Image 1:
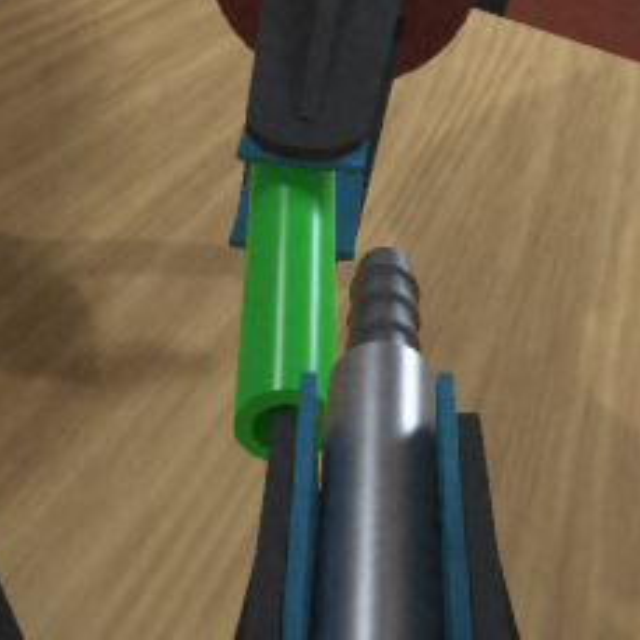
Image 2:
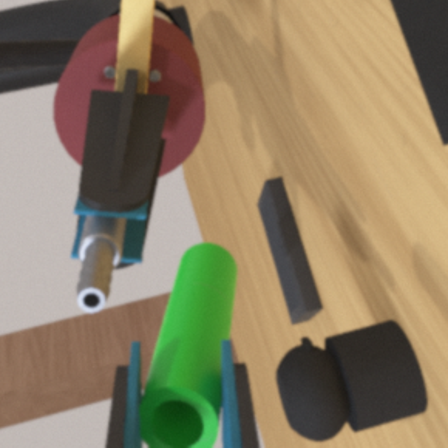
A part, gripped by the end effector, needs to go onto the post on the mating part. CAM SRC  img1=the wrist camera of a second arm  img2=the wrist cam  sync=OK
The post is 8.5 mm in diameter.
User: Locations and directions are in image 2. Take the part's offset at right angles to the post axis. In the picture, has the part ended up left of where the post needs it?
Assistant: No
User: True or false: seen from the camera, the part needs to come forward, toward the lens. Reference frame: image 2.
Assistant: False
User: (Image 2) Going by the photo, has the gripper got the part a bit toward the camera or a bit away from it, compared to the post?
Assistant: A bit toward the camera, 12 mm.
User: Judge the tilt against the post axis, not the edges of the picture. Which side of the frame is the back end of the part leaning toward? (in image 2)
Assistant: Left
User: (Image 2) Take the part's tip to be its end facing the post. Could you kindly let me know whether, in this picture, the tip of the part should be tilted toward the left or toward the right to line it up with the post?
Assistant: The tip should be tilted toward the left.
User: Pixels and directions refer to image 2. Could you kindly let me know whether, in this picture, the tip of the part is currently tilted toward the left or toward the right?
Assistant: The tip is tilted toward the right.
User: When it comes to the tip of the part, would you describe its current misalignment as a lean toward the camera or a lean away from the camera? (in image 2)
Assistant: Away
